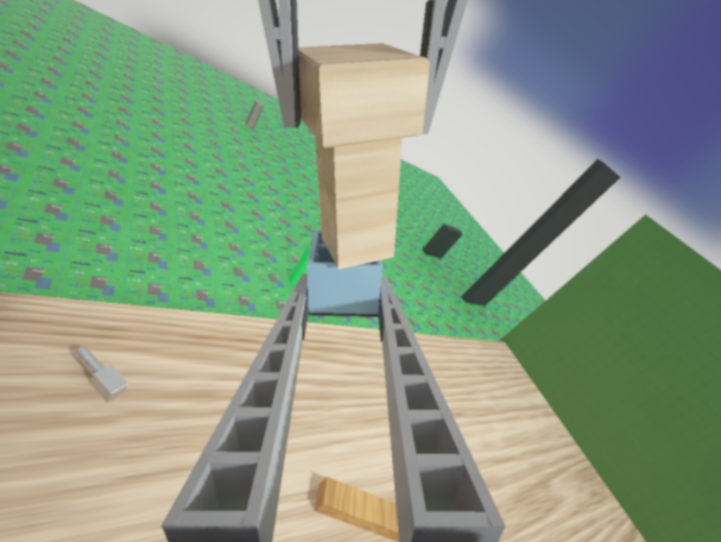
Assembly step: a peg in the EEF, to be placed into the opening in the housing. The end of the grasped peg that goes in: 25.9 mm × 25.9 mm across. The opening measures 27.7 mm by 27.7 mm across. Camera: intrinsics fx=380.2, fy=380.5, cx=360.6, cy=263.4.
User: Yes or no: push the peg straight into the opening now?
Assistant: No. Swing the peg's back end 3° to the right and 5° further from the camera, pivoting on its tip. Roll it 20° clockwise, as seen from its back end. Shift the peg 5 mm to the left and 3 mm further from the camera. Then guide it straight in.
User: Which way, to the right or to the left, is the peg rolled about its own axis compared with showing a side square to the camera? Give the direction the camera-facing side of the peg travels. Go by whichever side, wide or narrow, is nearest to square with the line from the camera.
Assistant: Right
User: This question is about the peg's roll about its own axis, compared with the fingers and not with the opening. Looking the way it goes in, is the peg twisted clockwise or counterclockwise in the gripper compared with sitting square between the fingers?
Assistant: It's twisted counterclockwise in the gripper.
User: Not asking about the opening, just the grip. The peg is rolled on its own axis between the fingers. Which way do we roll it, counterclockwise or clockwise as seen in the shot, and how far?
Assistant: Clockwise, 20°
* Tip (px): [356, 246]
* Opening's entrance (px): [345, 246]
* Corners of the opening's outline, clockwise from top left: [318, 232], [373, 234], [376, 263], [313, 261]
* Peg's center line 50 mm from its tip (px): [356, 140]
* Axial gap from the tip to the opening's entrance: 2 mm
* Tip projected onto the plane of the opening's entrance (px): [356, 250]
